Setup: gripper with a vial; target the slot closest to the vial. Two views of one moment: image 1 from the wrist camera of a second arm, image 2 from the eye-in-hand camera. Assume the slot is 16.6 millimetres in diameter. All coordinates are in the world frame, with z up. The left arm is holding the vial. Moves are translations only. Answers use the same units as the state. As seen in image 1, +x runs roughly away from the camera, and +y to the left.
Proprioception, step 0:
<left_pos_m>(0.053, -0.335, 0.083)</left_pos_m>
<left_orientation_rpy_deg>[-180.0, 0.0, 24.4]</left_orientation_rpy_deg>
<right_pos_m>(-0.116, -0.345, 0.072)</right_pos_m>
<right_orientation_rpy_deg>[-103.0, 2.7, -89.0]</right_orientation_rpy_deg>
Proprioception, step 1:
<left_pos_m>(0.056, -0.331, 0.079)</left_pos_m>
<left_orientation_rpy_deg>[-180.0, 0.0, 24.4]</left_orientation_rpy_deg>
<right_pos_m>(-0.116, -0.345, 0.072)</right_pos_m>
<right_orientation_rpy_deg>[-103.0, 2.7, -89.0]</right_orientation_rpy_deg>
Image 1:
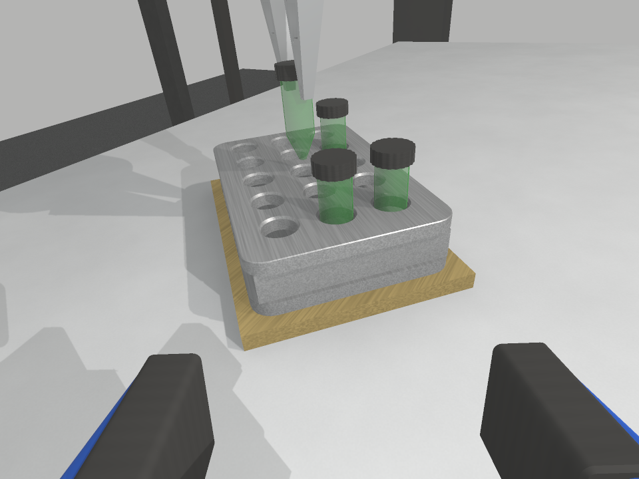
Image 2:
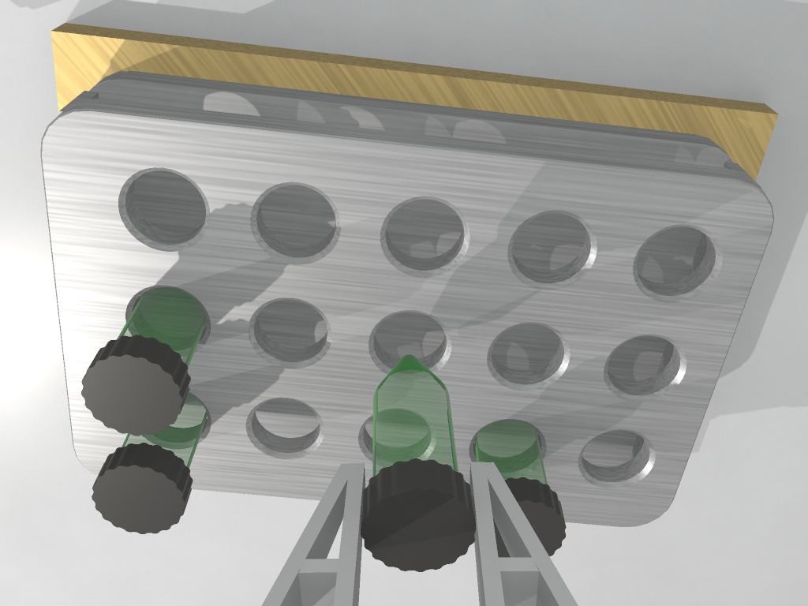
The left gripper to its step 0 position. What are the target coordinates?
(0.053, -0.335, 0.083)
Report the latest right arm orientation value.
[-103.0, 2.7, -89.0]
